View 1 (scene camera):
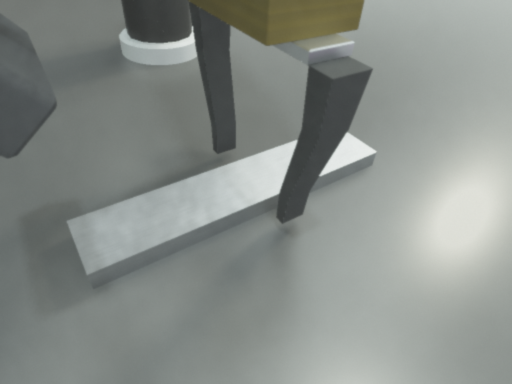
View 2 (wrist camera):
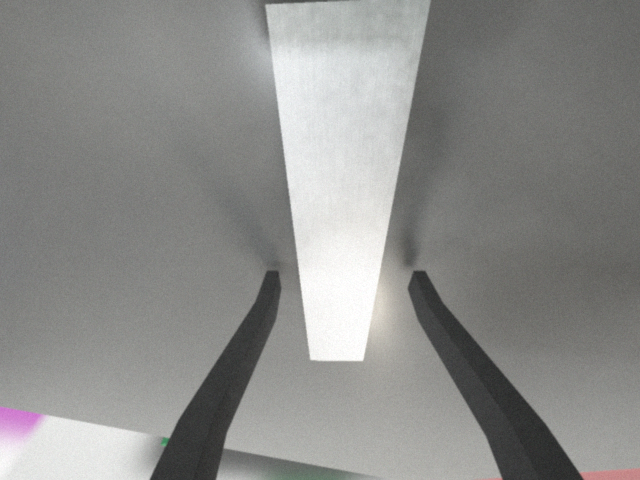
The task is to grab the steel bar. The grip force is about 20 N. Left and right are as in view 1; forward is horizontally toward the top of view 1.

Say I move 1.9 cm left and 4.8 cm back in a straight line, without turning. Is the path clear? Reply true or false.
false
